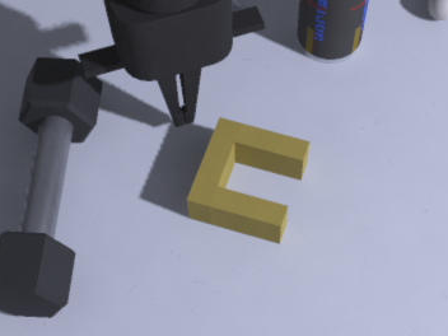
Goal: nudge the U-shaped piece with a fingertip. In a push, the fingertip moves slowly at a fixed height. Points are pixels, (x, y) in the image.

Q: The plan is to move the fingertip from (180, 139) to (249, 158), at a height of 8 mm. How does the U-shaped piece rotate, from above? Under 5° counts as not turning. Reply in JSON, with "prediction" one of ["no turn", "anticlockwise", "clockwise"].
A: {"prediction": "clockwise"}
